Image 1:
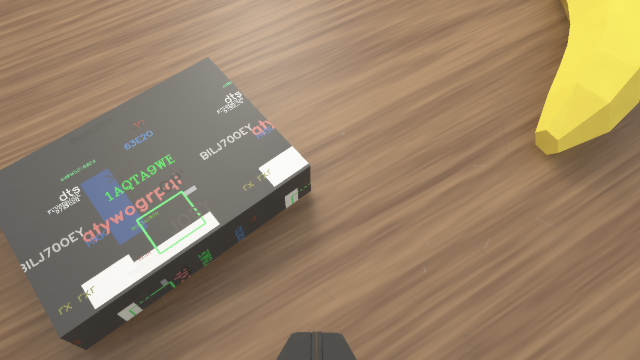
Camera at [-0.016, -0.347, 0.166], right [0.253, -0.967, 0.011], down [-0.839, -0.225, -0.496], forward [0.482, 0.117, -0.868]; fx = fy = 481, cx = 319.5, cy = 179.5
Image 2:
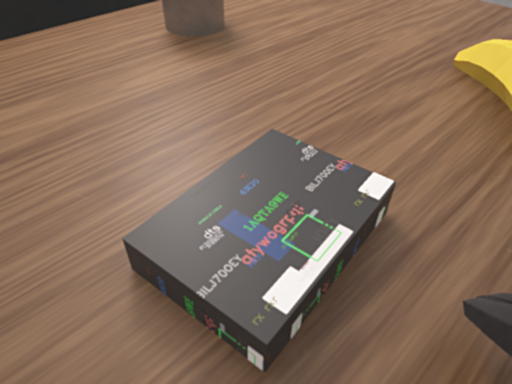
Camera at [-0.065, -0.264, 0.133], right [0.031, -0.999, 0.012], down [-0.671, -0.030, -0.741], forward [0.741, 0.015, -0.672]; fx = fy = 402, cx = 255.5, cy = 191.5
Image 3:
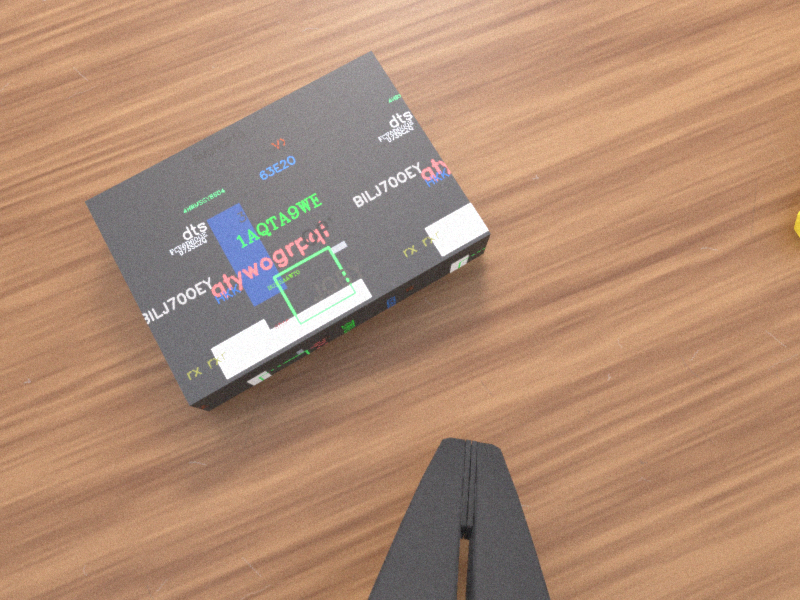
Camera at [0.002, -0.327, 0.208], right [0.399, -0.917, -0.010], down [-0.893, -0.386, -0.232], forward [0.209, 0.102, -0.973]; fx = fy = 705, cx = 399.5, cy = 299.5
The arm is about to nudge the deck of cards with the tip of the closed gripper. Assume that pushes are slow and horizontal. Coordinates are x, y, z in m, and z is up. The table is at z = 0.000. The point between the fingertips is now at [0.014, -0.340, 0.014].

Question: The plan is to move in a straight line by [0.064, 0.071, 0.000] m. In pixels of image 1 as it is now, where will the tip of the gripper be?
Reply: [182, 125]

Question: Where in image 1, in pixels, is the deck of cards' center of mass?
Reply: [153, 187]

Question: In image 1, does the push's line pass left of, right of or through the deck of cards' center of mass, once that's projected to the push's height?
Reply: Right of it

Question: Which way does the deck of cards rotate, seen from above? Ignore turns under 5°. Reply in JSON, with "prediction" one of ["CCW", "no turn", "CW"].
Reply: {"prediction": "CCW"}

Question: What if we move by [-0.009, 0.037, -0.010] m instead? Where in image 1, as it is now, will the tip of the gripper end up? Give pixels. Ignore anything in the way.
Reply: [199, 341]

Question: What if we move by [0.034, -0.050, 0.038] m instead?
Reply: [535, 225]
